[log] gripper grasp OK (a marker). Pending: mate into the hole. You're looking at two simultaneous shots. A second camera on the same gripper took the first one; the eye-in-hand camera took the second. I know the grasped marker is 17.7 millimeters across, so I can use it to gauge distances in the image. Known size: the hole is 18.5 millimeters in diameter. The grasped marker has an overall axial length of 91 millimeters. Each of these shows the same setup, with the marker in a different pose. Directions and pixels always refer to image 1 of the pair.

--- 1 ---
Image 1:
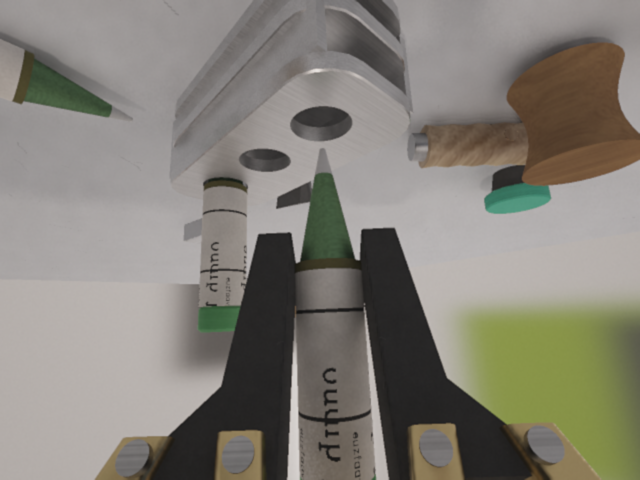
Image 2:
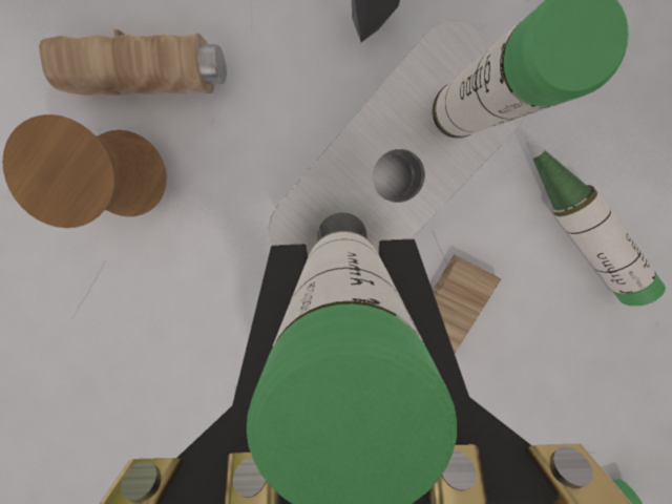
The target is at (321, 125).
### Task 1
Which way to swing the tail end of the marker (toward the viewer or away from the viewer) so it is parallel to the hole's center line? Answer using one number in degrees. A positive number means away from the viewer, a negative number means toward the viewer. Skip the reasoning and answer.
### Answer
0
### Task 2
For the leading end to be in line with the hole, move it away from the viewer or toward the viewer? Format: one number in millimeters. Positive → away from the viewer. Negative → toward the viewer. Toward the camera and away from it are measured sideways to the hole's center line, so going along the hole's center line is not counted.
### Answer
0
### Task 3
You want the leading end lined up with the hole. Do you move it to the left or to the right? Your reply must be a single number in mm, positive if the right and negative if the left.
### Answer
0
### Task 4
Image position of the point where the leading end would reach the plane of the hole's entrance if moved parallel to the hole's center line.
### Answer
(321, 125)
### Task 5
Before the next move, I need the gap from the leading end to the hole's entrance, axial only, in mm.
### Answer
8 mm

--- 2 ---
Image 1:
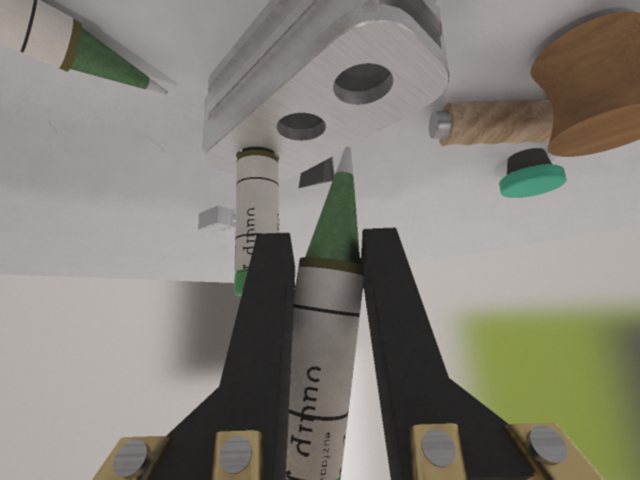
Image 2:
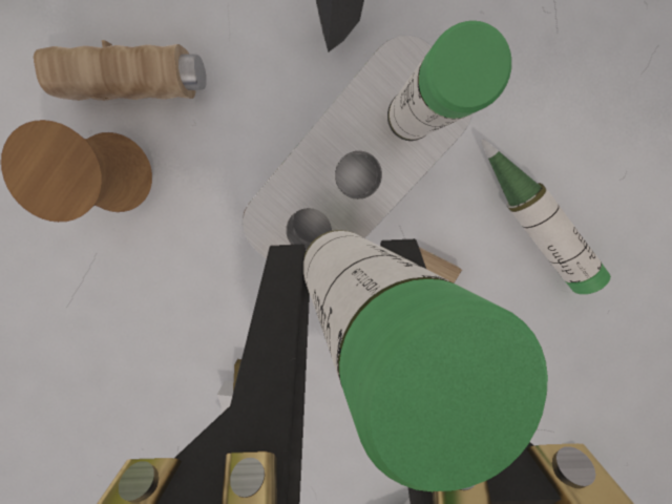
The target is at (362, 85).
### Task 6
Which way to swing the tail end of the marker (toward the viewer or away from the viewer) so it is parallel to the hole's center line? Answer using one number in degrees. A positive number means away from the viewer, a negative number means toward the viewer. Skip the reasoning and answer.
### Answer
-1
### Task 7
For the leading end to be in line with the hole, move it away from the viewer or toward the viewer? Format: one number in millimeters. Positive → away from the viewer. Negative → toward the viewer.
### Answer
3
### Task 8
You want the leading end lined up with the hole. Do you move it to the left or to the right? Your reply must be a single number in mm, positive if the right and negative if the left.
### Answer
6
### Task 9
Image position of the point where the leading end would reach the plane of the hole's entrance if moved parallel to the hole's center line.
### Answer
(343, 82)
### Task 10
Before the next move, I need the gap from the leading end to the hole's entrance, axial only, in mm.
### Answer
22 mm

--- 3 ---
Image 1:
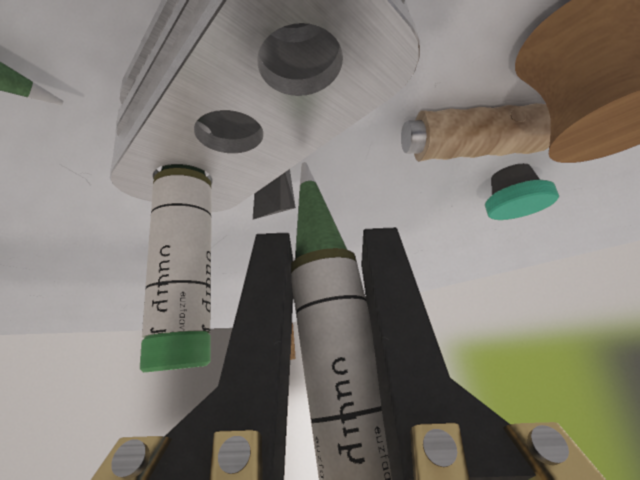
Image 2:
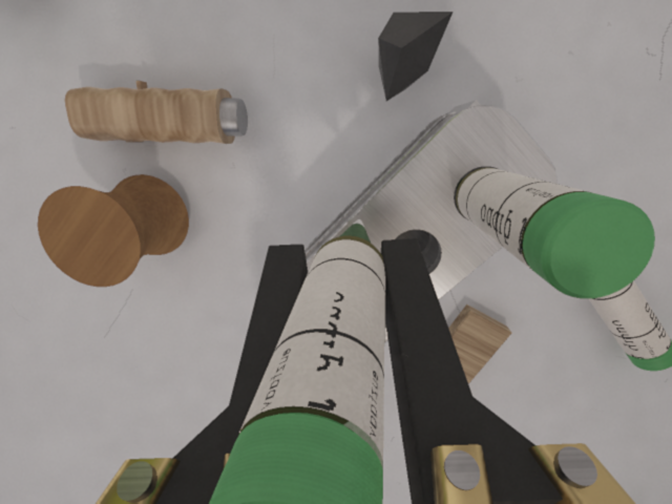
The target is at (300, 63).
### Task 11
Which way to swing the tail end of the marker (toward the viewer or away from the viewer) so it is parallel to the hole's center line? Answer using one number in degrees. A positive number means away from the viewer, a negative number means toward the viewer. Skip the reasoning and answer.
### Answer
7
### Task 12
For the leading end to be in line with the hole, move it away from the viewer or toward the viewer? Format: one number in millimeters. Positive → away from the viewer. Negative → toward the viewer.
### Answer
-34
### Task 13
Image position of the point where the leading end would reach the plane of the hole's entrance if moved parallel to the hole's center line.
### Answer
(303, 154)
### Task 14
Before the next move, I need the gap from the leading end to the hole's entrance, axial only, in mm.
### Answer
4 mm

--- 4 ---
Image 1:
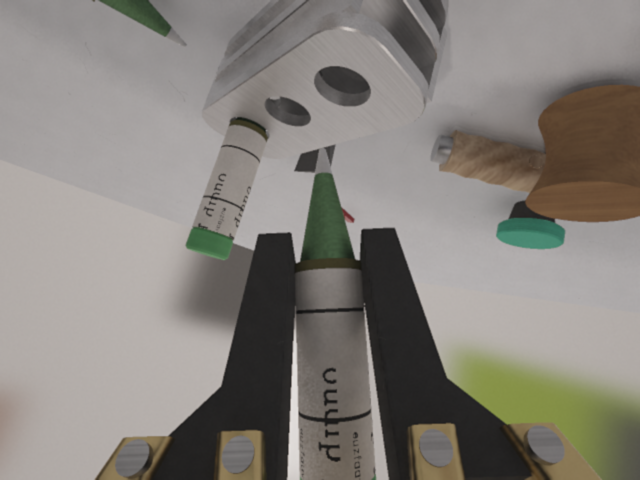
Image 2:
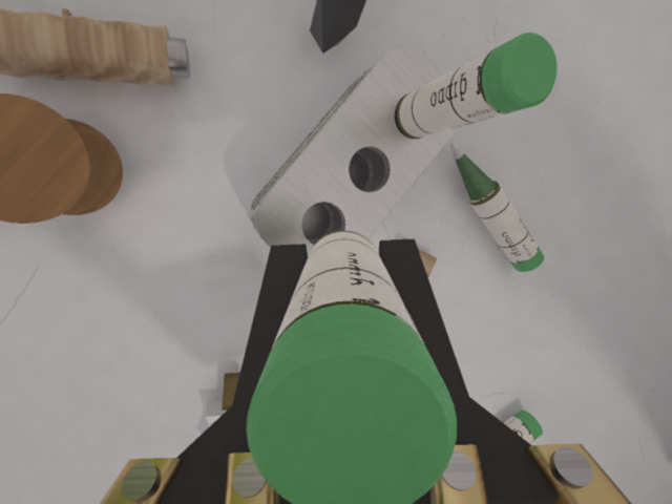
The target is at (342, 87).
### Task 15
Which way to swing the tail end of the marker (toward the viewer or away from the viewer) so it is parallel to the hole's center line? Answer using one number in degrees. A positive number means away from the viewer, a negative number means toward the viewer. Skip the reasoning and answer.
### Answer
4
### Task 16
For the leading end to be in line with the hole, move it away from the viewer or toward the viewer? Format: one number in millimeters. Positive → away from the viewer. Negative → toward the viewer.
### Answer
4
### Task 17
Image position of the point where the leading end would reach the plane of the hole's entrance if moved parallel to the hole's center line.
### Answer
(342, 80)
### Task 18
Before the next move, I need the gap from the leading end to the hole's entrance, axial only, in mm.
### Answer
24 mm

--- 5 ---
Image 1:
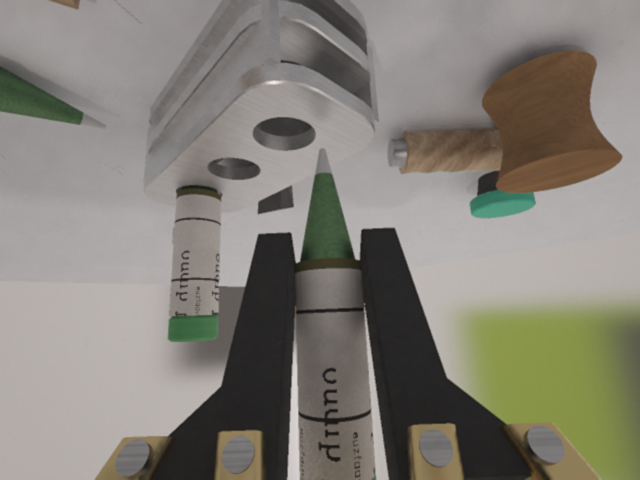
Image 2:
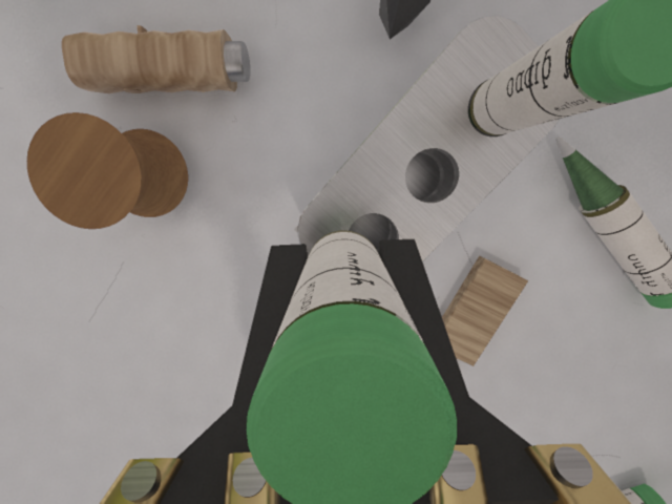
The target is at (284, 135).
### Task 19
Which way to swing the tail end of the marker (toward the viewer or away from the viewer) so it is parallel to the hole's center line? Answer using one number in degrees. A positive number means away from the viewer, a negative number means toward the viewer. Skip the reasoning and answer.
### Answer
0
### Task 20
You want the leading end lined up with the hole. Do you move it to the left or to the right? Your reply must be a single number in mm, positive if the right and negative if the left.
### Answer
-11
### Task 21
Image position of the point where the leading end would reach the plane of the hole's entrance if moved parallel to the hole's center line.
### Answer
(321, 134)
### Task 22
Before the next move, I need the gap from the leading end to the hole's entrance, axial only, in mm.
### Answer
5 mm

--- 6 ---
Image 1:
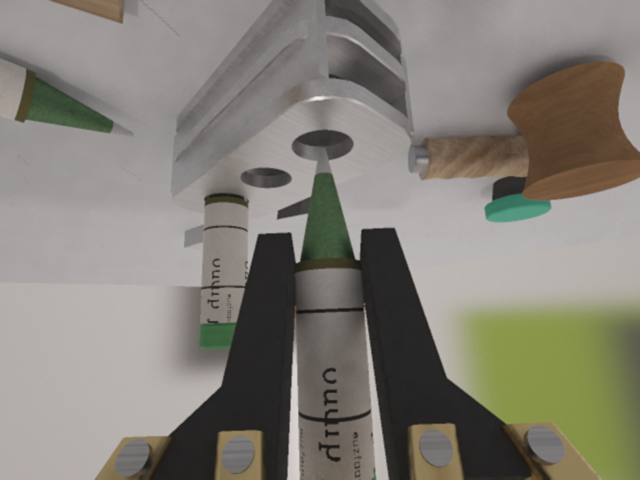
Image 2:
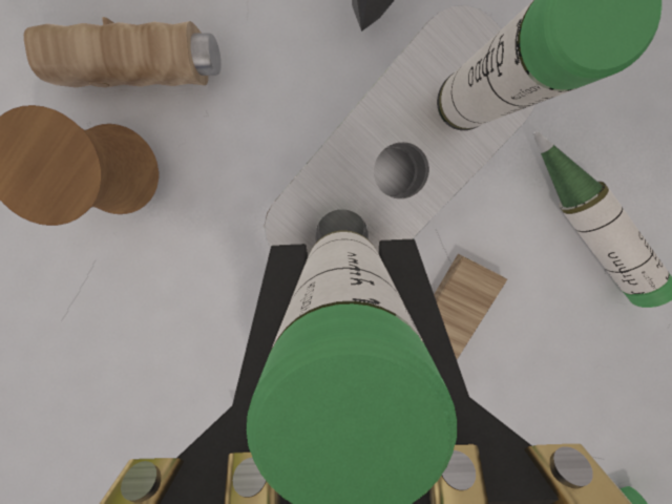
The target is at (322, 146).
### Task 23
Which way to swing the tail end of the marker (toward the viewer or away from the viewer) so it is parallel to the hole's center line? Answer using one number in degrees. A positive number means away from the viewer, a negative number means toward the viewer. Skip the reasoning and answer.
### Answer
0
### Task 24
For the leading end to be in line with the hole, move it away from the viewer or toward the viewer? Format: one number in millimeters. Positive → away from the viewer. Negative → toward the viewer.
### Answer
2
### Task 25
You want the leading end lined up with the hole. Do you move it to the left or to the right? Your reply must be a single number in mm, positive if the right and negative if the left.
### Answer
0
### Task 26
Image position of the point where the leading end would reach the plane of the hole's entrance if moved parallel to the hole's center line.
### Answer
(322, 143)
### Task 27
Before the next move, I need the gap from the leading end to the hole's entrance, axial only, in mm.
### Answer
2 mm
